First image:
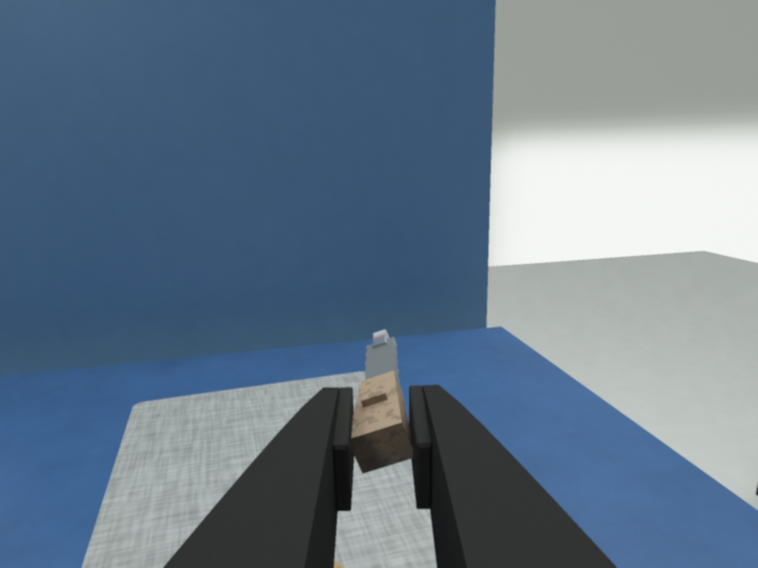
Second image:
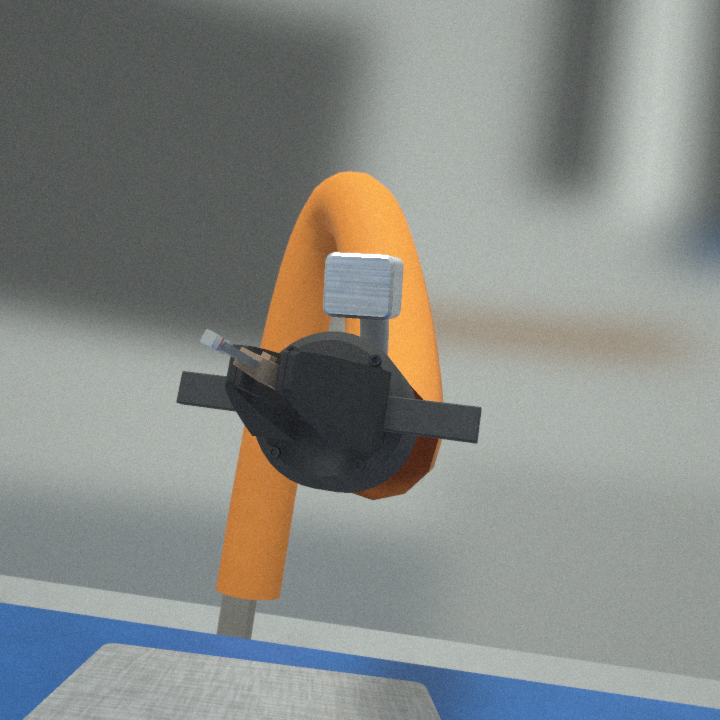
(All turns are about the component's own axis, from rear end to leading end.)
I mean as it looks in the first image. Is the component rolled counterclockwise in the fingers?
yes
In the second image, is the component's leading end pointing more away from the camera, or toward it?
toward
